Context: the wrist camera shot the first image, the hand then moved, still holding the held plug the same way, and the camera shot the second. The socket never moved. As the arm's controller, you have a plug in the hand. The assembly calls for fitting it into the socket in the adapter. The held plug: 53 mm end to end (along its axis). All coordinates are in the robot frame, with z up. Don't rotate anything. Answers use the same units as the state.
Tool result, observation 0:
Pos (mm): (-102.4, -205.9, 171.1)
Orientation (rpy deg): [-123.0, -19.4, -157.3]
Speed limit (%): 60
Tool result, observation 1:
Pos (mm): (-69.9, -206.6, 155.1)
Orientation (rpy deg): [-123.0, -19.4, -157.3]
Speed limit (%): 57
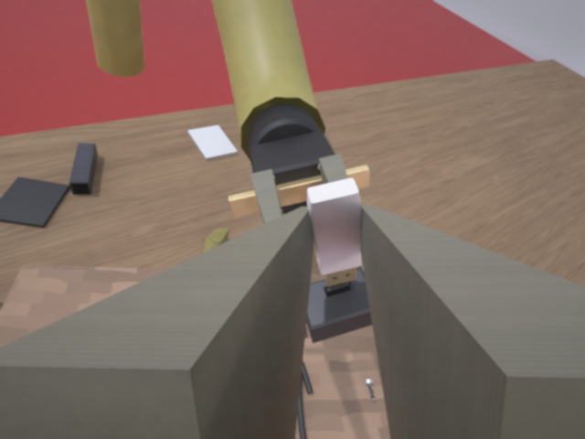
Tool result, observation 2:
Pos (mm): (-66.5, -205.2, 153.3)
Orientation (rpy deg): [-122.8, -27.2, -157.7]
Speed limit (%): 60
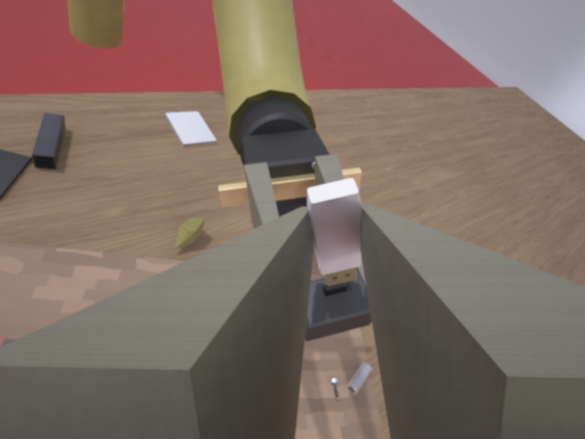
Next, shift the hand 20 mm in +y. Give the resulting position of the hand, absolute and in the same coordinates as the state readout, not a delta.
(-66.5, -185.2, 153.3)
